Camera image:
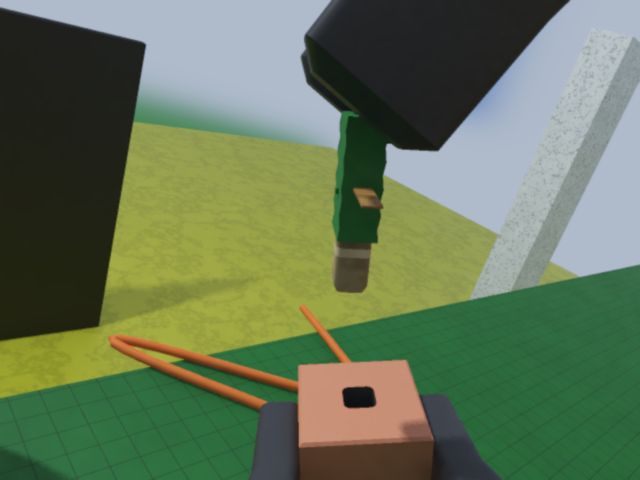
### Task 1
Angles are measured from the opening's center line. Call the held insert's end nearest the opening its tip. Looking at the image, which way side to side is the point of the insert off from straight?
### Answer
Left
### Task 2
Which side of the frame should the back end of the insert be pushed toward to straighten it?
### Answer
Left
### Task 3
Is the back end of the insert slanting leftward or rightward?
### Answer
It slants rightward.
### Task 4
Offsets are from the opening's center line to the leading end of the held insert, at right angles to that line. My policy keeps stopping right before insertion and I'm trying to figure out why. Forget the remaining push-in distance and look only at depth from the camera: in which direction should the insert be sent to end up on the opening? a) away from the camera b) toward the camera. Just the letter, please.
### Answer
a
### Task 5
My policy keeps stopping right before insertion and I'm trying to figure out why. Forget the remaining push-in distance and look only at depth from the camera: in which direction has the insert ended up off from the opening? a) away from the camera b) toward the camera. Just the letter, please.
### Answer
b
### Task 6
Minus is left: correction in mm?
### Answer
1 mm
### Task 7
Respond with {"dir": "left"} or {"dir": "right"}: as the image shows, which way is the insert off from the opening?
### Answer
{"dir": "left"}
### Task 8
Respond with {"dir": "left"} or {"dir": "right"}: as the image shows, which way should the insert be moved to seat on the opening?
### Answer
{"dir": "right"}
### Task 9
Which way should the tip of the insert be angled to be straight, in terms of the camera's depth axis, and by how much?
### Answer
Away from the camera, 5°
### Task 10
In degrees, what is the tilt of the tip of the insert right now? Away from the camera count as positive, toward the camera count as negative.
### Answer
-5°
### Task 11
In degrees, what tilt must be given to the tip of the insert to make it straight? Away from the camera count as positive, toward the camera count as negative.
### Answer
+5°
